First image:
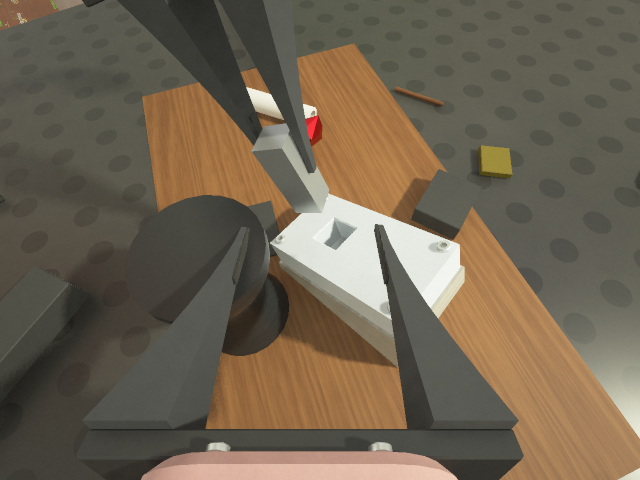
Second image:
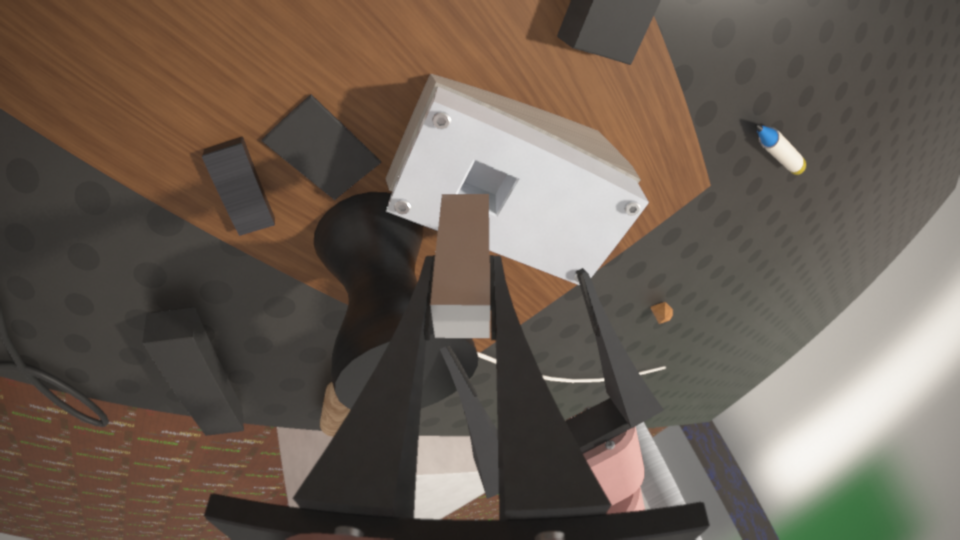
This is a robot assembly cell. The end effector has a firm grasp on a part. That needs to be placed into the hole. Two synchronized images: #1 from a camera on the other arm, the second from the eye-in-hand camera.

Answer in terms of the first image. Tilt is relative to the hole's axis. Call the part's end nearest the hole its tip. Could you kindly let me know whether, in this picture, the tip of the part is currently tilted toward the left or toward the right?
The tip is tilted toward the right.
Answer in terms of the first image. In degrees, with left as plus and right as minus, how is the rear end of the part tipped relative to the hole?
+6°
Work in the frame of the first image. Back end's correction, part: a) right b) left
a
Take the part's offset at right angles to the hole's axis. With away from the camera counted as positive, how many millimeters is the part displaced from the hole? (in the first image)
7.1 mm
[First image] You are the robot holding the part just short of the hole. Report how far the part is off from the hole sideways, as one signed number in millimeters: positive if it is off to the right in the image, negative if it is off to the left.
-4.3 mm
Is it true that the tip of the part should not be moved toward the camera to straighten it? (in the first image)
No
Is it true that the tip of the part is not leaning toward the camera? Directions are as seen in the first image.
Yes
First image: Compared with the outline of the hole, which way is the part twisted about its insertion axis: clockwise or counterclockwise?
It's twisted counterclockwise.
